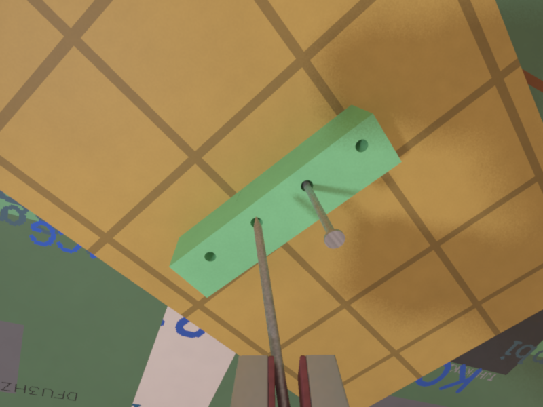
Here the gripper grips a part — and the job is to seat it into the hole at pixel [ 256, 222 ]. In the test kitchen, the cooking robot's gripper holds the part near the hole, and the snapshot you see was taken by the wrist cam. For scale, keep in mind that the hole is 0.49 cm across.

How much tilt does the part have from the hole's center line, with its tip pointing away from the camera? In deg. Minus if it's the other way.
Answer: -26

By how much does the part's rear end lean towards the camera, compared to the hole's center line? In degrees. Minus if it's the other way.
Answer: -26

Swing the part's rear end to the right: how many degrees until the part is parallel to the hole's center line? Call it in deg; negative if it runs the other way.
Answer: -2

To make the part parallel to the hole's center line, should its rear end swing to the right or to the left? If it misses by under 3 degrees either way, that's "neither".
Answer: neither

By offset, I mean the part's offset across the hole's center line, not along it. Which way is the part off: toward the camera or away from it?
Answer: Toward the camera, 15.2 mm.

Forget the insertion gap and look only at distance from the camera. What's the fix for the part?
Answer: Move it away from the camera.

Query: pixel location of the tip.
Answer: [256, 217]

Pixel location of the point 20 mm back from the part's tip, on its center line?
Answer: [264, 276]

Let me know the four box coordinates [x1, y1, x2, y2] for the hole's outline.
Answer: [250, 217, 262, 228]

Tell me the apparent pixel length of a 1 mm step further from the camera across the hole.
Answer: 2.2

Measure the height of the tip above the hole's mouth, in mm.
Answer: 23.5

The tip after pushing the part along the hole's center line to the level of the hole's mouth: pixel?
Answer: [253, 188]
